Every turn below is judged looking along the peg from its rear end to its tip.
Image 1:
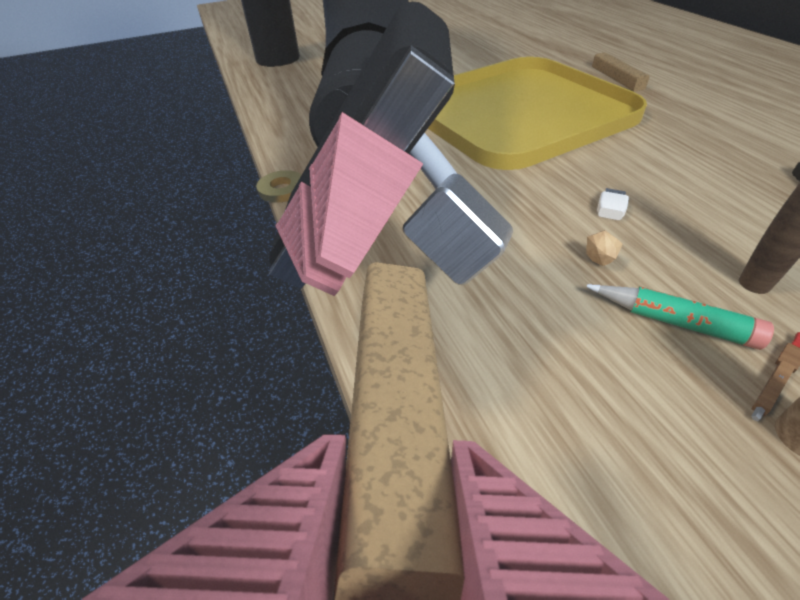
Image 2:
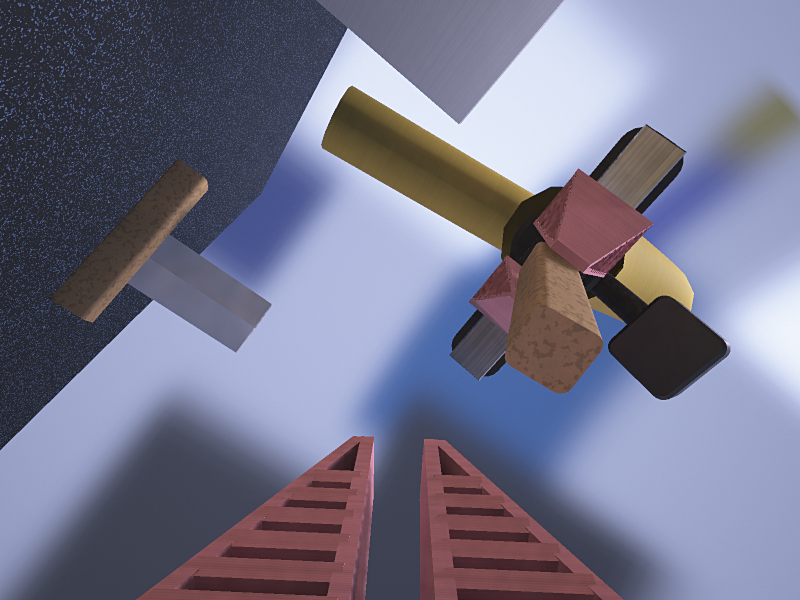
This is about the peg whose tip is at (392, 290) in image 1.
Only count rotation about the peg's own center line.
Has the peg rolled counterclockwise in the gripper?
no
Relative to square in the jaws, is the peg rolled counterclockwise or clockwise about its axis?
clockwise
